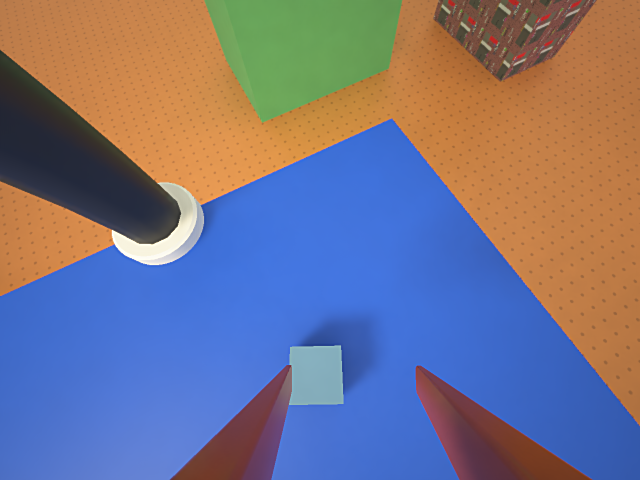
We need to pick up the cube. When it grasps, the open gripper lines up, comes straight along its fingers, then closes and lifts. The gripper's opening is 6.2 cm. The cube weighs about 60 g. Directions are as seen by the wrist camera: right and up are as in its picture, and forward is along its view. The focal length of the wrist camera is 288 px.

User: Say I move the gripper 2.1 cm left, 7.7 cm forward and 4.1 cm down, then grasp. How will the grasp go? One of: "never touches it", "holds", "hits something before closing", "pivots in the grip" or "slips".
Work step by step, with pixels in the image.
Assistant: Open fingertips: (275, 382) and (355, 383)
Their height above the table: 3.6 cm
Way in: clear.
The fingers overlap it by 0.7 cm from their tips.
Width at the pads: 4.0 cm
Once gripped, the pads press on it head-on.
Weight: about 60 g
Center of mass: (317, 372)
The pads can hold that.
Answer: holds

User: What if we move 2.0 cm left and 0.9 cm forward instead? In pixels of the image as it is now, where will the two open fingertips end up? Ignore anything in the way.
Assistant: (255, 369) and (371, 370)

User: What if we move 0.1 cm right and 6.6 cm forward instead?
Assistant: (302, 334) and (387, 334)

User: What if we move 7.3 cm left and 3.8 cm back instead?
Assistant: (89, 425) and (252, 428)

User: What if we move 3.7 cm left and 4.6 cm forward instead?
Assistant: (243, 344) and (335, 344)
